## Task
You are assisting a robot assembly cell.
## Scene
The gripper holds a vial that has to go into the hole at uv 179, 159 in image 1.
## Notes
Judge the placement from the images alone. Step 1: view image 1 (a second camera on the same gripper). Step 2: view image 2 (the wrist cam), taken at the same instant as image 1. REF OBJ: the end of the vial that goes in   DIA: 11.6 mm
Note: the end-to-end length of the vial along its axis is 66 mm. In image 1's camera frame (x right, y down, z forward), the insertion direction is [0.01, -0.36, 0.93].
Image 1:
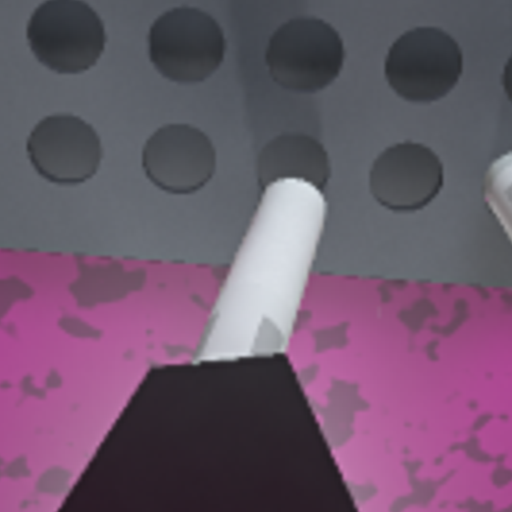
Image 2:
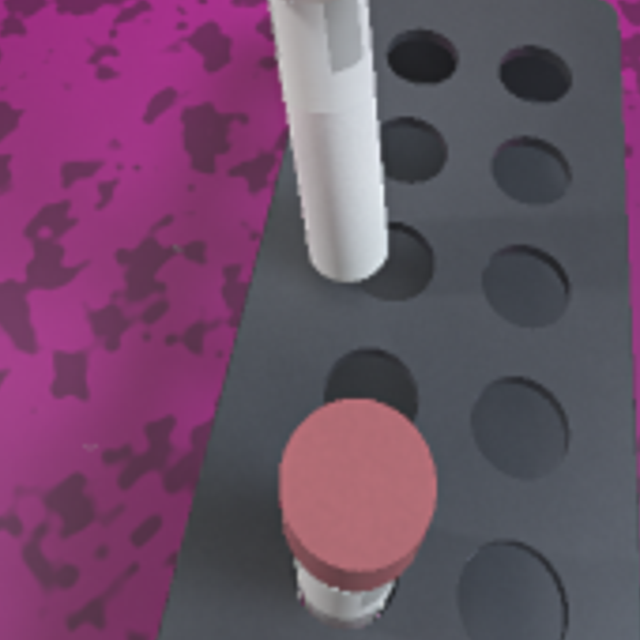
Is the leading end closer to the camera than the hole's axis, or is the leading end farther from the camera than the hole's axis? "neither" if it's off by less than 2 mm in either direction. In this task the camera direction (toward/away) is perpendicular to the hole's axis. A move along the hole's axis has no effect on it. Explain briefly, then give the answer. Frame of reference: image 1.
Image 1: leading end at (294, 205), hole at (179, 159)
Image 2: leading end at (349, 252), hole at (408, 149)
Let g be the gap along the axis, d the offset away from image 1's camera, and s the offset to the right in image 1
s ≈ 20.2 mm
In image 1 it looks 3.6 mm out along the axis: 0.34 g + 0.92 d - 0.18 s = 3.6
In image 2 it looks -16.3 mm out along the axis: 0.55 g - 0.04 d - 0.83 s = -16.3
Solving: g = 1.4 mm, d = 7.4 mm
Answer: farther

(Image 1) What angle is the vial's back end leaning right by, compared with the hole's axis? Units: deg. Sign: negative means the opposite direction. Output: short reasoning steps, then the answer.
Leading end at (294, 205)
30 mm back along its center line: (257, 306)
If it were straight, that would be at (303, 285)
The difference has a component of 45.2 px left
At about 6.89 px/mm, that's 45.2 / 6.89 = 6.6 mm
Its back end leans asin(6.6 / 30) = 13° that way, so its leading end points right
Answer: -13

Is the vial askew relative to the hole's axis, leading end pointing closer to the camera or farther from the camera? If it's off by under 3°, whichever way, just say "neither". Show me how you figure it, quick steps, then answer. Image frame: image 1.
Leading end at (294, 205)
30 mm back along its center line: (257, 306)
If it were straight, that would be at (303, 285)
The difference has a component of 26.5 px farther from the camera
At about 6.19 px/mm, that's 26.5 / 6.19 = 4.3 mm
Its back end leans asin(4.3 / 30) = 8° that way, so its leading end points closer to the camera
Answer: closer

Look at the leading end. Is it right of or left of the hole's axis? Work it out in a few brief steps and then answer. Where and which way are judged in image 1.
Leading end at (294, 205), hole at (179, 159)
Gap along the axis ≈ 1.5 mm
Pushed straight in, it lands at (293, 202)
Its miss has a component of 116.0 px right
Scale that way ≈ 5.73 px/mm
Offset = 116.0 / 5.73 = 20.2 mm
Answer: right
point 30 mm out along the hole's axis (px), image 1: (164, 229)
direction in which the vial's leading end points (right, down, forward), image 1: [0.23, -0.47, 0.85]
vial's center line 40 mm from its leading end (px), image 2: (322, 34)
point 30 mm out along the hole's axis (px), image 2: (426, 29)
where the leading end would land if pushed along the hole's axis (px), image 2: (349, 257)

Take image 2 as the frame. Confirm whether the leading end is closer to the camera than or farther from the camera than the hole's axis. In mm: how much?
closer, 20.3 mm

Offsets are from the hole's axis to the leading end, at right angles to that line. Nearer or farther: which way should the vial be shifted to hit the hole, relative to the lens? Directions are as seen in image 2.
Farther

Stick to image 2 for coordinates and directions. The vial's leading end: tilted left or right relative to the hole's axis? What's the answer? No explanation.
right
